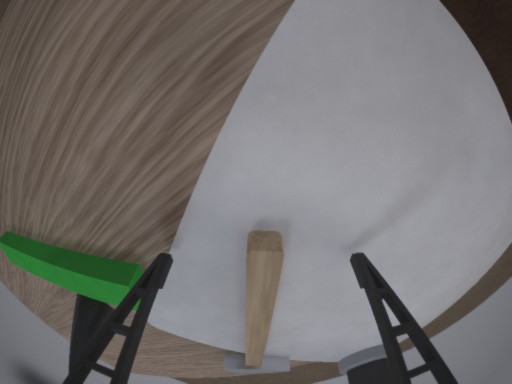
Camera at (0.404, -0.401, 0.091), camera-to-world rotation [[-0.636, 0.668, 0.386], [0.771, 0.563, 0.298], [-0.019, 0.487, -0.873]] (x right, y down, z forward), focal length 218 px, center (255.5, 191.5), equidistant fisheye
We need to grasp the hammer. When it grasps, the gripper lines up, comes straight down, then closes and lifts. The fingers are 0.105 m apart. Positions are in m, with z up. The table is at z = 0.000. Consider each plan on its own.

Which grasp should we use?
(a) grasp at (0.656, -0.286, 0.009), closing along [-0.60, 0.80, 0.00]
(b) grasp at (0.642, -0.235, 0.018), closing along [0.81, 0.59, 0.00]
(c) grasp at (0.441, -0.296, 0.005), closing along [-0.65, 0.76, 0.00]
(b)

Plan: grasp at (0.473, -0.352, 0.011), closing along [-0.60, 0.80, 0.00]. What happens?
It swings in the fingers, since they grip too far from its center of mass.

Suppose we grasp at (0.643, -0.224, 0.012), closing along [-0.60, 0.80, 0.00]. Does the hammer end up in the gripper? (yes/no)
no

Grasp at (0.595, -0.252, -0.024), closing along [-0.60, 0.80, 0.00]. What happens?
A finger hits the table on the way in.
